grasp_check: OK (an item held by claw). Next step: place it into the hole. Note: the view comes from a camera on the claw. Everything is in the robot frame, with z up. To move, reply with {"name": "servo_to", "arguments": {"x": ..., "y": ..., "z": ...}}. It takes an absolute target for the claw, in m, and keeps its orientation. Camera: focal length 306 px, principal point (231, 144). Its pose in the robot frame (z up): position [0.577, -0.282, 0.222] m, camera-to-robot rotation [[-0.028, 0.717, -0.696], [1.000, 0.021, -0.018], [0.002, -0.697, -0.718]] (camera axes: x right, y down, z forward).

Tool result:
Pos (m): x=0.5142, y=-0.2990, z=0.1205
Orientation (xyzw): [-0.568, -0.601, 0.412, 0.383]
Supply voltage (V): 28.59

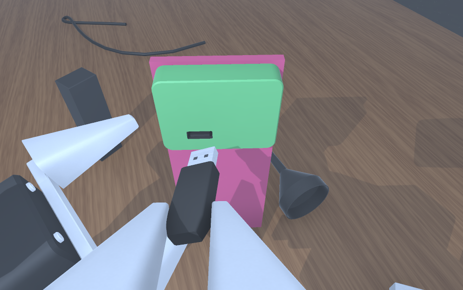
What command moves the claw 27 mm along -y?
{"name": "servo_to", "arguments": {"x": 0.5142, "y": -0.3260, "z": 0.1205}}
